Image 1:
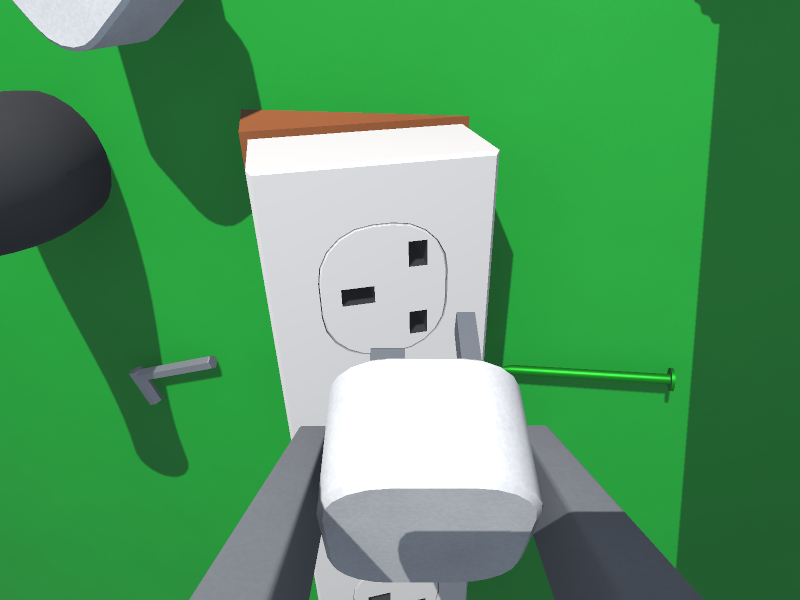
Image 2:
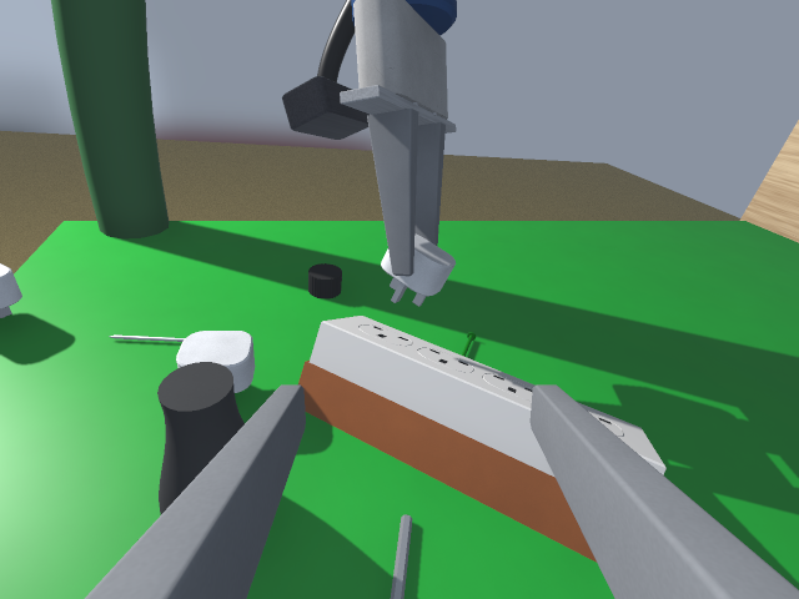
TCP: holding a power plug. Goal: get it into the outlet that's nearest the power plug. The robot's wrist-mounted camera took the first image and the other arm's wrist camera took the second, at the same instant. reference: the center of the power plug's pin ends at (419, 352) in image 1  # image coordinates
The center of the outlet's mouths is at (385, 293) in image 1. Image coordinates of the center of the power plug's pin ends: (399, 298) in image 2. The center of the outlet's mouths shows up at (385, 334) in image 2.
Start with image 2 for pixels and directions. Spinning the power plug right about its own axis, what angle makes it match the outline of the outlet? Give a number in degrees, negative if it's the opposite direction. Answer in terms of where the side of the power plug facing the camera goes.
0
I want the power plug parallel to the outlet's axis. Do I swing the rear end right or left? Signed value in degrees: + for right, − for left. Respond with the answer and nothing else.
-9
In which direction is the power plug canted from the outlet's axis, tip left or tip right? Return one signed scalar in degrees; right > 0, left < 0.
-9
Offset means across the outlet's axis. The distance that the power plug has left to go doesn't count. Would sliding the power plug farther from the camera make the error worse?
Yes
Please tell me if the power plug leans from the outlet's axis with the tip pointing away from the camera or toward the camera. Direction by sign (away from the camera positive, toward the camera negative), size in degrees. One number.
17
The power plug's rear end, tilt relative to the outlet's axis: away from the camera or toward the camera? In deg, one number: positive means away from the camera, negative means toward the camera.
-17
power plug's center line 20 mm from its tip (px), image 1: (422, 426)
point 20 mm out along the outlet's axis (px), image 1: (400, 332)
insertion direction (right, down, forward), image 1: [-0.22, -0.50, 0.84]
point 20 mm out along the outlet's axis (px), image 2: (393, 309)
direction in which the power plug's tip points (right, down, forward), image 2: [-0.43, 0.81, 0.39]
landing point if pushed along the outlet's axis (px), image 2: (387, 334)
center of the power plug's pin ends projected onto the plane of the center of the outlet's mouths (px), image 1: (394, 293)
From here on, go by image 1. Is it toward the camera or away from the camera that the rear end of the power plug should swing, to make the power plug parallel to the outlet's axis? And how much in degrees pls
10° toward
